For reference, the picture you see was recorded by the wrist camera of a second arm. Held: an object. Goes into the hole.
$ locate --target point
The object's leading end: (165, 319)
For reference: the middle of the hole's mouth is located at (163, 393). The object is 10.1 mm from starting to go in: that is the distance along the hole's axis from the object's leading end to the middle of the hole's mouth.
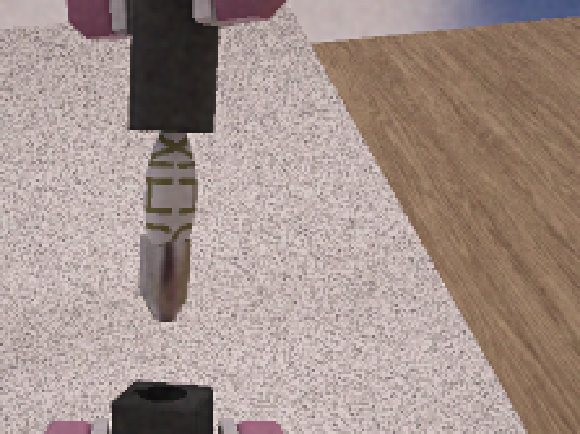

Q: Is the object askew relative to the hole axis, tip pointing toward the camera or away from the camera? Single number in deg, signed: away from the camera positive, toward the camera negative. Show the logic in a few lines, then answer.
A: If it were straight, the object would be seen about 76° from end-on
It's seen about 76° from end-on
Its rear end leans 76 - 76 = 0°
Answer: 0
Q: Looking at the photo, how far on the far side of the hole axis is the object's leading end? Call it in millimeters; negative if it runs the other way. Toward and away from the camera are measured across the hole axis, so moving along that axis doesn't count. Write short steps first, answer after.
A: Tip at (165, 319), hole at (163, 393)
Gap along the axis ≈ 10.1 mm
Pushed straight in, it lands at (166, 389)
Its miss has a component of 3.7 px away from the camera
Scale that way ≈ 2.35 px/mm
Offset = 3.7 / 2.35 = 1.6 mm
Answer: 1.6
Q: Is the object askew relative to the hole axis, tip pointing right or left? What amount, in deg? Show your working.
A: Tip at (165, 319)
30 mm back along its center line: (174, 87)
If it were straight, that would be at (162, 87)
The difference has a component of 12.9 px right
At about 7.99 px/mm, that's 12.9 / 7.99 = 1.6 mm
Its rear end leans asin(1.6 / 30) = 3° that way, so its tip points left
Answer: 3 degrees left
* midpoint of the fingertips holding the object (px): (174, 29)
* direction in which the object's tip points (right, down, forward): [-0.04, 0.95, 0.30]
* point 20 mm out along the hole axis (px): (160, 249)
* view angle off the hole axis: 71 degrees
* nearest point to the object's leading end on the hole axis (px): (162, 322)
